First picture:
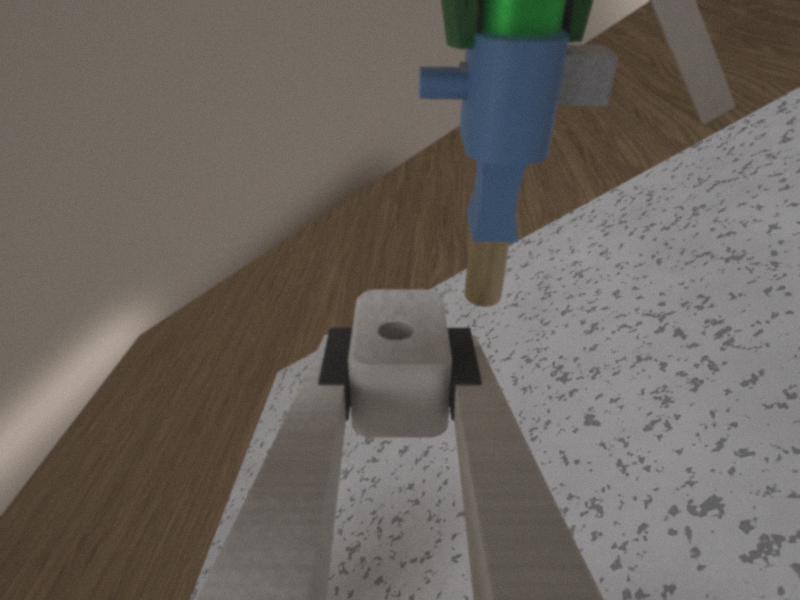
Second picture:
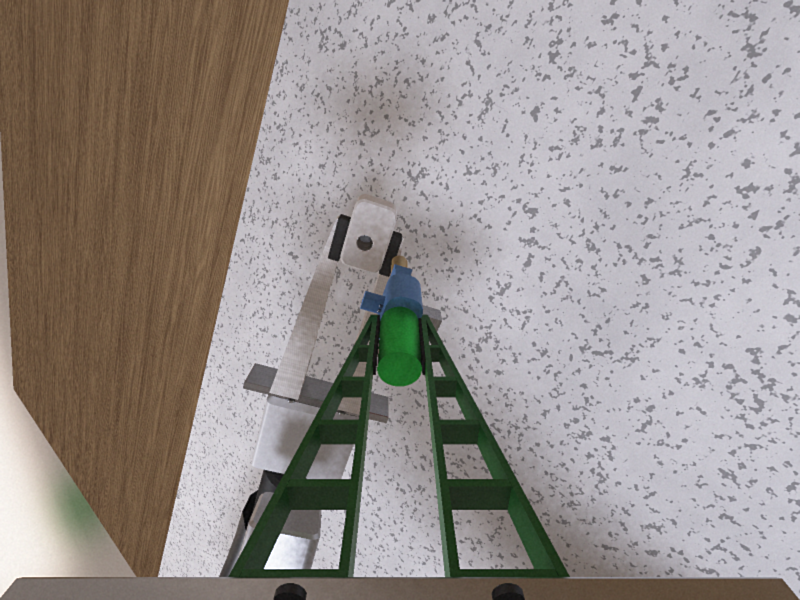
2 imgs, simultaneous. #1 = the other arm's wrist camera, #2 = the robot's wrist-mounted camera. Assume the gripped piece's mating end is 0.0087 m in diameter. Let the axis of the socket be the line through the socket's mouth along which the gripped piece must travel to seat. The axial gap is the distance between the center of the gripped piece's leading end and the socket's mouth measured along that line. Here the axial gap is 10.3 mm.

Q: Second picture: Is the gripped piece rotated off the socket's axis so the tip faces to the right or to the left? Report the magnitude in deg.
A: Right, 1°

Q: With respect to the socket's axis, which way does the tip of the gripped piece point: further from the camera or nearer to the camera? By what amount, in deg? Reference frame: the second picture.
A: Nearer, 8°

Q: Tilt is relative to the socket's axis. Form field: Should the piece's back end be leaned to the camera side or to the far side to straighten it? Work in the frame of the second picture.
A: The back end should be leaned 8° to the camera side.

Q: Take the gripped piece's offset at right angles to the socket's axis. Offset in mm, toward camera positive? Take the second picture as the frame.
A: -7 mm

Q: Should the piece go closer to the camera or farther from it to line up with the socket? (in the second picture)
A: Closer
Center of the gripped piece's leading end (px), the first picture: x=482, y=296
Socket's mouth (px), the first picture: x=395, y=329
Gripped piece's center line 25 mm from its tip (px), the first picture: x=494, y=199
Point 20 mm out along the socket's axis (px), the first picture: x=395, y=255
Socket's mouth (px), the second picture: x=364, y=243
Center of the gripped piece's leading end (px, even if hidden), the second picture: x=399, y=262
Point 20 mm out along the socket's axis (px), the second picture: x=362, y=253
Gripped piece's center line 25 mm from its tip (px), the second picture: x=399, y=284
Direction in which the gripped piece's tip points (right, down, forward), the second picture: [0.00, -0.51, 0.86]
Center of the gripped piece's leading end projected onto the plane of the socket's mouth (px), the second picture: x=398, y=257
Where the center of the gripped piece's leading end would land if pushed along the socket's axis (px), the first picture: x=479, y=333

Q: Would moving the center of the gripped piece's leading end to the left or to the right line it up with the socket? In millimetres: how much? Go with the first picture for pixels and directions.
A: Left, 21 mm

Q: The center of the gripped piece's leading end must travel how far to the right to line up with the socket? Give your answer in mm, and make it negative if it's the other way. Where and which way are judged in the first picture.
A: -21
